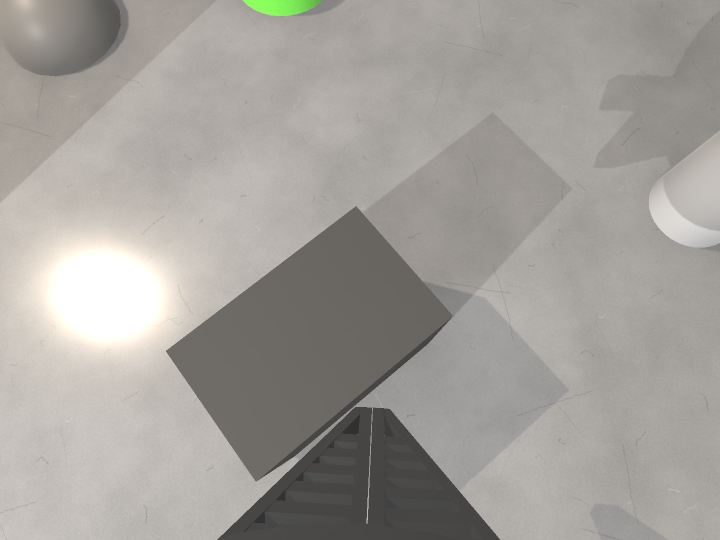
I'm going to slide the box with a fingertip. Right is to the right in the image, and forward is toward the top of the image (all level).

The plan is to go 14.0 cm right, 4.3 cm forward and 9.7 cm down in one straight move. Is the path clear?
Yes.
